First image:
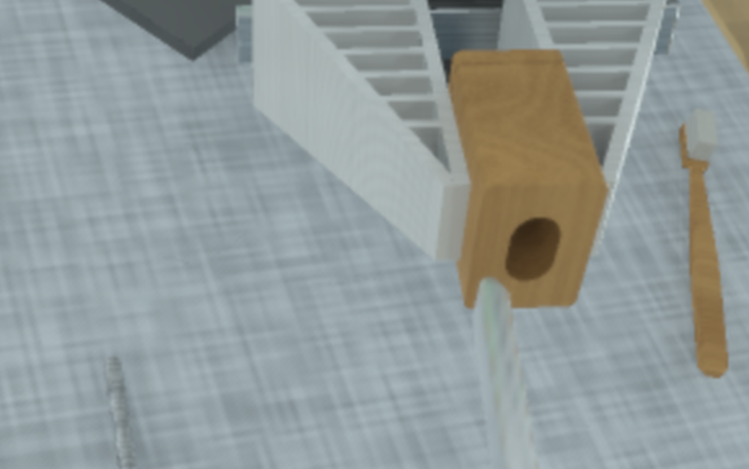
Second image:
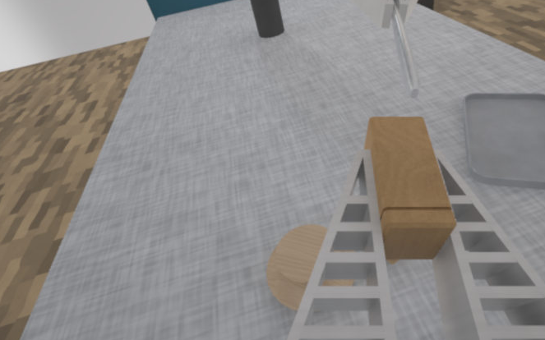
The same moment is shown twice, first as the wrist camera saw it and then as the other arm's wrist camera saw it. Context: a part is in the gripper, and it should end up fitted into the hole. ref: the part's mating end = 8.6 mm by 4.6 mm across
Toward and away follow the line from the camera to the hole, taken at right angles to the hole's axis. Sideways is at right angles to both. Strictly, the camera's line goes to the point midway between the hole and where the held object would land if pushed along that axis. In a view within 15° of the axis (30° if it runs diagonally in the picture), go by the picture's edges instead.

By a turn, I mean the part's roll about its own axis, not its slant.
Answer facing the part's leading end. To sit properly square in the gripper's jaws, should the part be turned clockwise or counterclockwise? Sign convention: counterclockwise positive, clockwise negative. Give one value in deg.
0
